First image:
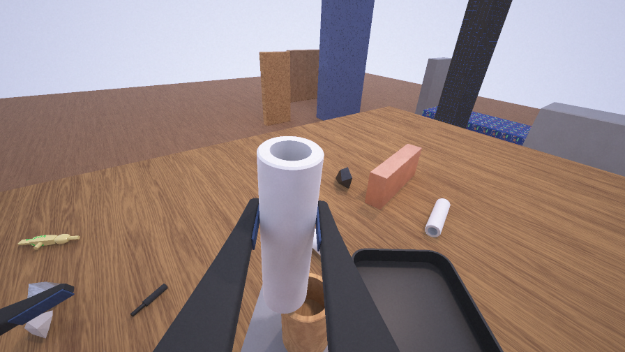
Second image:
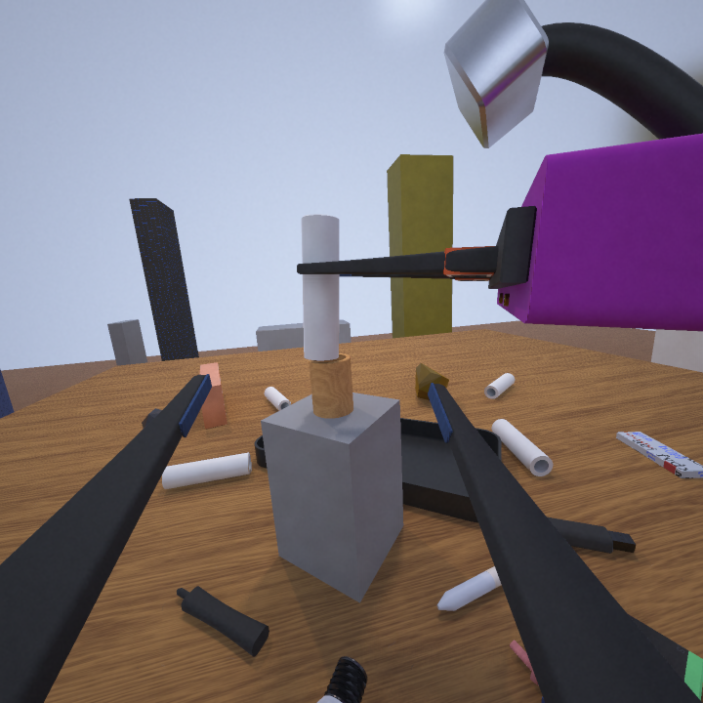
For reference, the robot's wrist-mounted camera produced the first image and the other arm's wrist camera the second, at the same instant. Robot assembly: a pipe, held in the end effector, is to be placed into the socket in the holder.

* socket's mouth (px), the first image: (307, 294)
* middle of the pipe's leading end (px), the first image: (285, 291)
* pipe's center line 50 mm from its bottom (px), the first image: (288, 209)
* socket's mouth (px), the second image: (329, 357)
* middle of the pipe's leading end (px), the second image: (321, 356)
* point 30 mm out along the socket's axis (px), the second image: (325, 307)
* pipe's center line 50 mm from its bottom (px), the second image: (320, 264)
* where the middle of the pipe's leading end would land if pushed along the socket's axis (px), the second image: (322, 362)
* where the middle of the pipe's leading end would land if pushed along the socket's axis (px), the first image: (285, 296)
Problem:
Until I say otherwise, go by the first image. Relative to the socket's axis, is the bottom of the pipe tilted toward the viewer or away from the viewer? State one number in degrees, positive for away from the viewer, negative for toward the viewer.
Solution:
3
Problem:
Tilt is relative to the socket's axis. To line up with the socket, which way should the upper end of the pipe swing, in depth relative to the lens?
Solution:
Away from the lens
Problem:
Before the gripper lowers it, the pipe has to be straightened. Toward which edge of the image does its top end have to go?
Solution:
Left
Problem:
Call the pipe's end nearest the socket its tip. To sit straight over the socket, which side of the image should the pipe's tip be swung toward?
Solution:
Right
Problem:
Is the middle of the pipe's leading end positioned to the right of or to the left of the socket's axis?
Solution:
left
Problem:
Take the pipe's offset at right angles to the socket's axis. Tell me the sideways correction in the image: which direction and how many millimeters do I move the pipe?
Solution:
Right, 10 mm
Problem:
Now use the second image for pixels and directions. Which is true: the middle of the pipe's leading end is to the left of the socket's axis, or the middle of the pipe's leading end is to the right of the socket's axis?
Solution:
left
